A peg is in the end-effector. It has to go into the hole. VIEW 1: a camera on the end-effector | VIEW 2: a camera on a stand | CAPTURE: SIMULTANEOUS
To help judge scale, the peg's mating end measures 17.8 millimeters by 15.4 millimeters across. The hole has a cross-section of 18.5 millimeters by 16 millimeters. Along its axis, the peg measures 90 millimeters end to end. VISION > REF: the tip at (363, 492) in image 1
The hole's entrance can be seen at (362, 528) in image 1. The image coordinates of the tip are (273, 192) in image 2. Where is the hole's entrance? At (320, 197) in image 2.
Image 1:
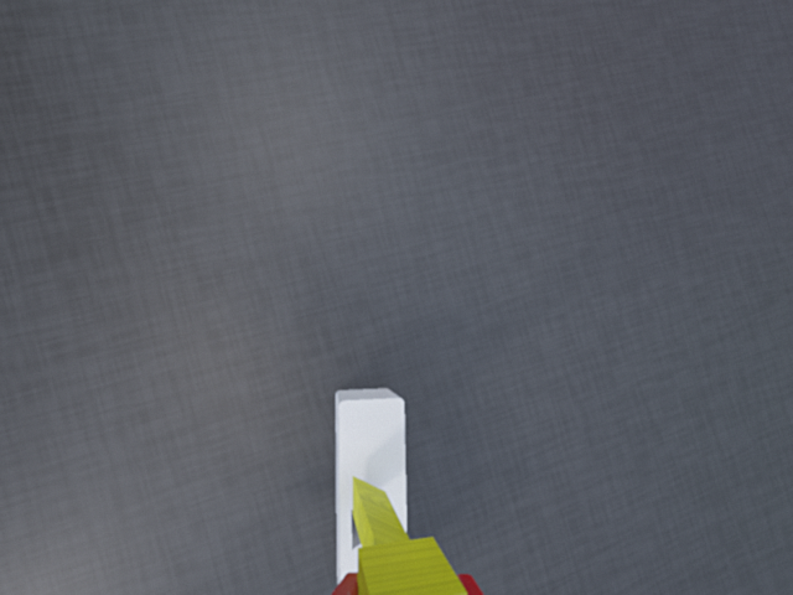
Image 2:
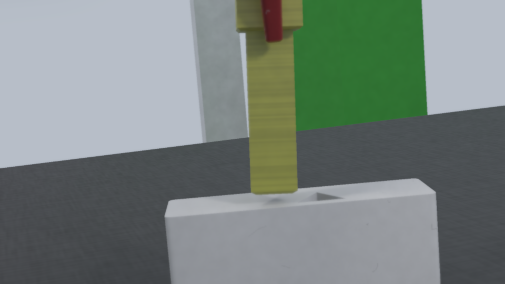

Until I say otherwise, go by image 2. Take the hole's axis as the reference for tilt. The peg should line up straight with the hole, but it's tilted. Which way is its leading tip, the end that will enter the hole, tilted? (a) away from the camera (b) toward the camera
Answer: b

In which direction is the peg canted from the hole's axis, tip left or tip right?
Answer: Left

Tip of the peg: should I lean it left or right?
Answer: Right.
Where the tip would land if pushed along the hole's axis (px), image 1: (362, 489)
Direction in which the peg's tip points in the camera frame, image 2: [0.03, 0.99, 0.10]
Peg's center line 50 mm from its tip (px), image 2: (269, 62)

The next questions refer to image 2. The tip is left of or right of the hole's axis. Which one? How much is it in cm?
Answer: Left, 1.78 cm

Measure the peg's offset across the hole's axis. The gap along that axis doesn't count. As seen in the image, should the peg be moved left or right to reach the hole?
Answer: Right
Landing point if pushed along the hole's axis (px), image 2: (274, 201)

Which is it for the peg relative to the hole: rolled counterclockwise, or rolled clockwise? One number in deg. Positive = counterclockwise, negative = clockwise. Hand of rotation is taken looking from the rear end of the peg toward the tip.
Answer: 0.0
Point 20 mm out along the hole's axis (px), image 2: (316, 146)
